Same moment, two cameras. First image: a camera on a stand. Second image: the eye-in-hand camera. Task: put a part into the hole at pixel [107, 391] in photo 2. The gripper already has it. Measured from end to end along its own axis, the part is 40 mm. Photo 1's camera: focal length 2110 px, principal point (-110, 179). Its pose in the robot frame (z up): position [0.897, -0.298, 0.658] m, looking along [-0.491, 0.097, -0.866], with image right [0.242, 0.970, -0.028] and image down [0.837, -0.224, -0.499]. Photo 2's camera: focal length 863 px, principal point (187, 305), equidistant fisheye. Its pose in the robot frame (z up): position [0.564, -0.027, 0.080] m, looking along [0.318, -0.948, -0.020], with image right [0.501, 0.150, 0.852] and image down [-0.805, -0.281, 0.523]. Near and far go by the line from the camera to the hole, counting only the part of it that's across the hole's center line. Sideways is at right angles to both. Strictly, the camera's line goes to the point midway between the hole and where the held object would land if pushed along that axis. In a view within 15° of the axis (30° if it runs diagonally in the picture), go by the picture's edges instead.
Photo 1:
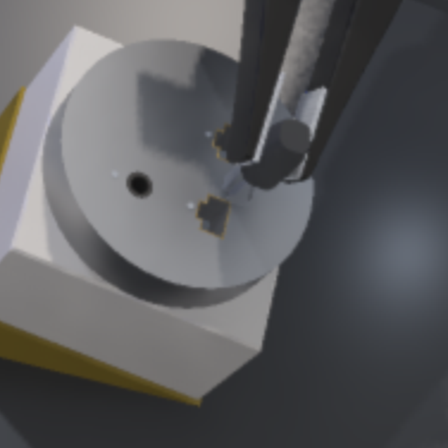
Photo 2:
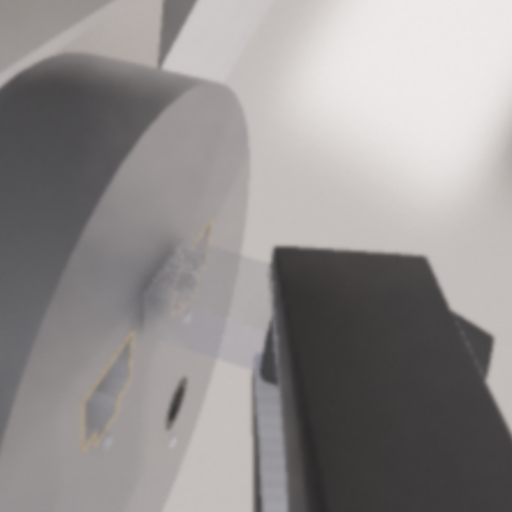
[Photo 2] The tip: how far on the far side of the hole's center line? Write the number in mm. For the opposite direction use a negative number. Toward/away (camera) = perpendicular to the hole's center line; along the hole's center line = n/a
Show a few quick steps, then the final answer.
Photo 2: tip at (161, 284), hole at (107, 391)
Photo 1: tip at (239, 189), hole at (232, 144)
Let g be the gap along the axis, d the offset away from photo 2's camera, and s the offset downward in photo 2
s ≈ -13.8 mm
In photo 2 it looks 1.9 mm out along the axis: 0.96 g + 0.28 d + 0.02 s = 1.9
In photo 1 it looks -8.4 mm out along the axis: 0.59 g - 0.78 d + 0.23 s = -8.4
Solving: g = 0.3 mm, d = 6.9 mm
So: 6.9
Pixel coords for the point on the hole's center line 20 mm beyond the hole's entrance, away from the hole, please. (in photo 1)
(259, 118)
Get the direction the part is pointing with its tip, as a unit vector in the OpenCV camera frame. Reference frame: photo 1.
[-0.29, 0.41, 0.87]
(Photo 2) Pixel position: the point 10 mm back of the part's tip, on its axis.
(239, 308)
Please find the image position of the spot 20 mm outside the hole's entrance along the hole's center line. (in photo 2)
(275, 448)
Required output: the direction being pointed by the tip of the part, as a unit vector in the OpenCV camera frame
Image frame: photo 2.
[-0.93, -0.29, 0.24]
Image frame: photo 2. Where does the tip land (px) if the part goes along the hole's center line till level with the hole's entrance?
(160, 284)
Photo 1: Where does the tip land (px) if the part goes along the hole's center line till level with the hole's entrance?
(238, 189)
